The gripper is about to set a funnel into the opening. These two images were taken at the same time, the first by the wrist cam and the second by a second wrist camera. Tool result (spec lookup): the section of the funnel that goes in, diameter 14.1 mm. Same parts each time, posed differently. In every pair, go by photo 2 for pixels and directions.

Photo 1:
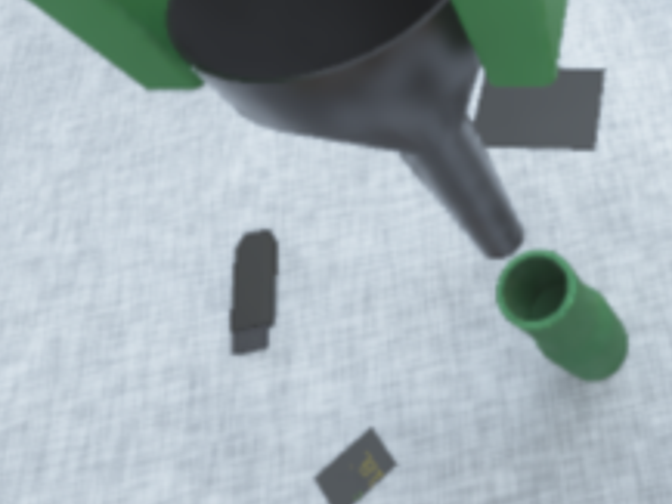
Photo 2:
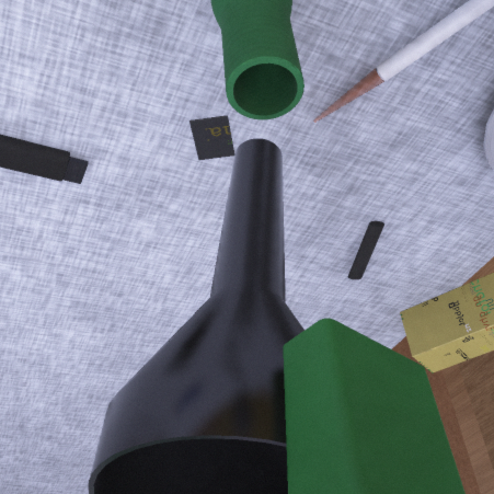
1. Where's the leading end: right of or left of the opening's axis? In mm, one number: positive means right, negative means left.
-4.0

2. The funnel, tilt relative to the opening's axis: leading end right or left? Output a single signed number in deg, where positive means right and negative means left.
7

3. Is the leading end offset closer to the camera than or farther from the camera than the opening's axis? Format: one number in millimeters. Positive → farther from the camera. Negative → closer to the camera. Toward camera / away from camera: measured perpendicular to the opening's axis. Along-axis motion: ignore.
-2.4

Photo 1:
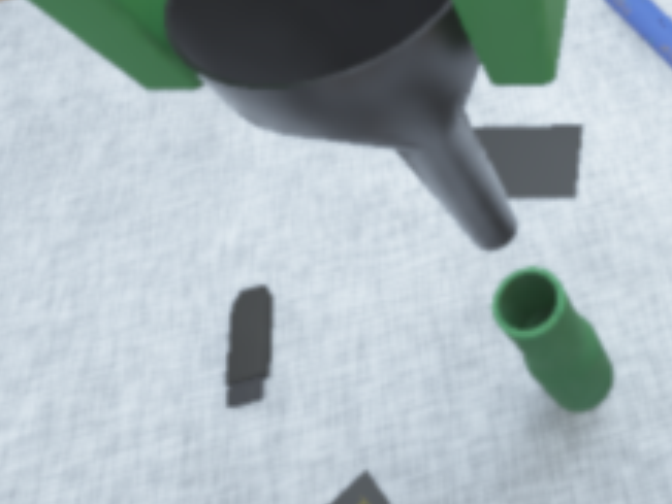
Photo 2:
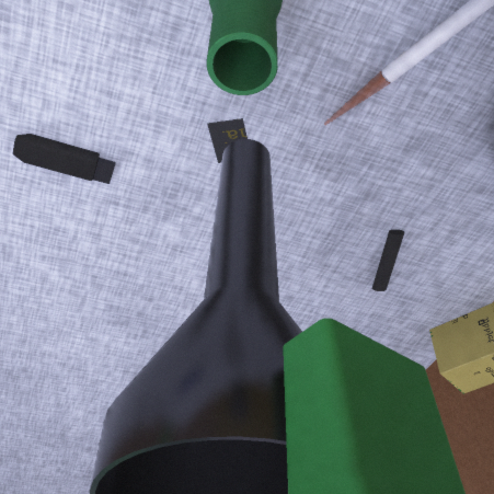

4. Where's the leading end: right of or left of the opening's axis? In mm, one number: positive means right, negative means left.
2.2

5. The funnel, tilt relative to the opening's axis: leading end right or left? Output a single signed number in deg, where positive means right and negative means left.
0

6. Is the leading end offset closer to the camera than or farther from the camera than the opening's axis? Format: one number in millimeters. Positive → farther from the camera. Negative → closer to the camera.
-3.1

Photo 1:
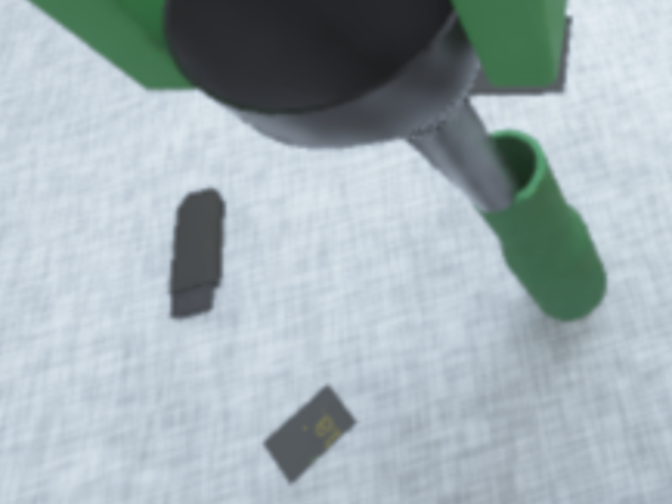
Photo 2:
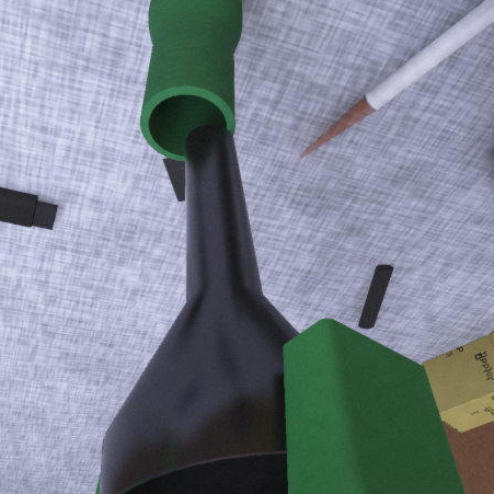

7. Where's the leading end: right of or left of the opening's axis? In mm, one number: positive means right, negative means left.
5.2

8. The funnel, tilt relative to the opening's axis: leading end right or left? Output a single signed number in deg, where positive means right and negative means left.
-5

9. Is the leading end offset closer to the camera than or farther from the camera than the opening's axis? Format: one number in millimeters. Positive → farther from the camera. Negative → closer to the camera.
3.8
